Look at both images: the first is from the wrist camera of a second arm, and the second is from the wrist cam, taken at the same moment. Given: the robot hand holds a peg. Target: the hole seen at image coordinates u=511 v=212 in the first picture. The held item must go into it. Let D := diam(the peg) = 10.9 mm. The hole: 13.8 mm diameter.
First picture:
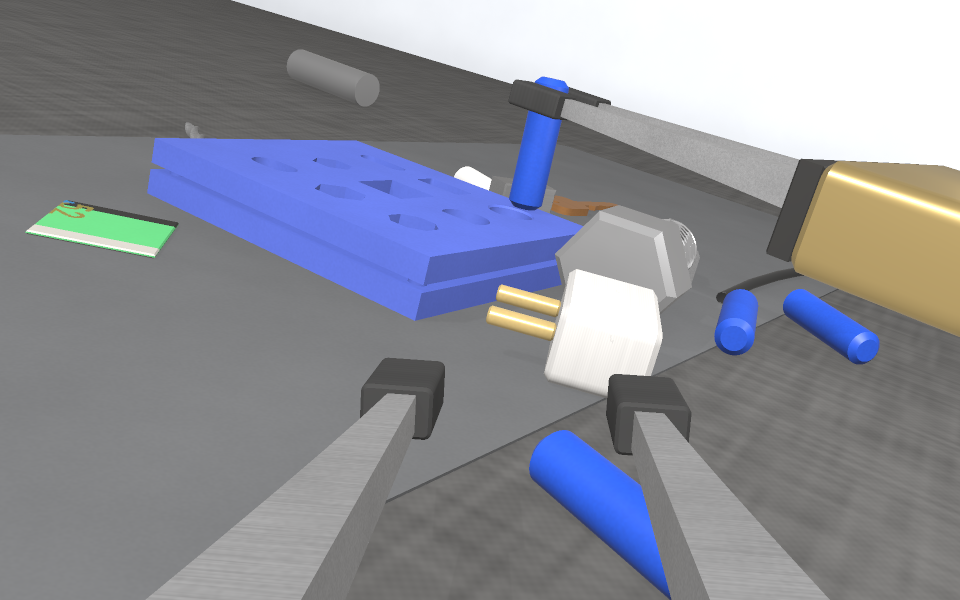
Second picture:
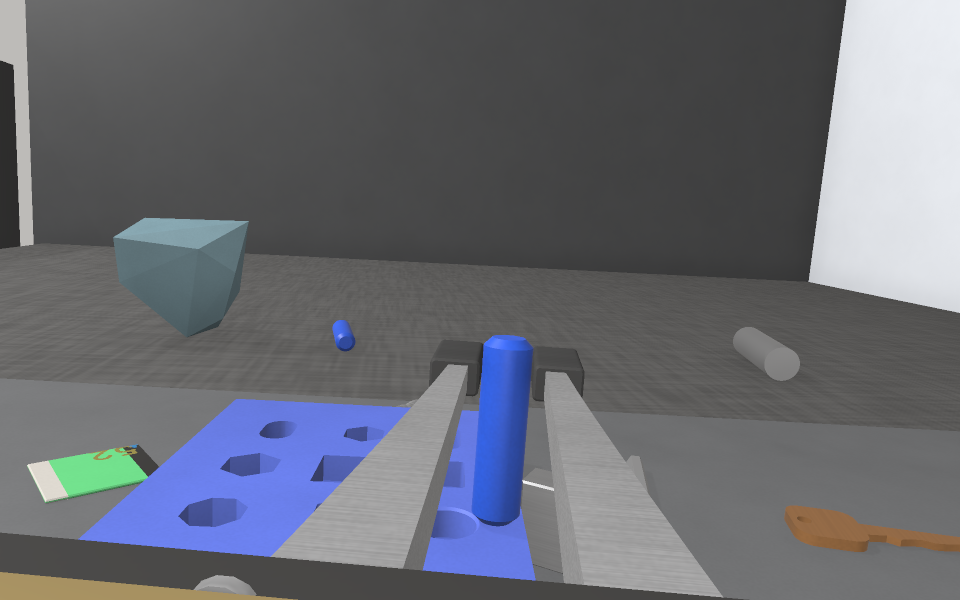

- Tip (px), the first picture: [524, 207]
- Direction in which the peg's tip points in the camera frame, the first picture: [-0.21, 0.94, 0.27]
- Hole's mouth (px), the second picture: [445, 522]
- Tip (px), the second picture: [494, 519]
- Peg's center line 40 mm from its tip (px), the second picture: [508, 344]
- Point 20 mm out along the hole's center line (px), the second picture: [450, 435]
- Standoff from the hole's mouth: 0.3 mm
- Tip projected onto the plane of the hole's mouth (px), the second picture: [494, 520]
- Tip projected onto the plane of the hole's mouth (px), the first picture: [523, 208]
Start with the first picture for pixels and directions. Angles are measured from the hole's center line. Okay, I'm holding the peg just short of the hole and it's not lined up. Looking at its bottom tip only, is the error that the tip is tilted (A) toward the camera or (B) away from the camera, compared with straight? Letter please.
A
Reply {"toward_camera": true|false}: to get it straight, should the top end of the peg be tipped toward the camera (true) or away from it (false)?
{"toward_camera": true}
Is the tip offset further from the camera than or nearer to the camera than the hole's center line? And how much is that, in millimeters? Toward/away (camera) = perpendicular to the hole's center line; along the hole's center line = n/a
Further, 10.6 mm
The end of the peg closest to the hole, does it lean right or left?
It leans right.
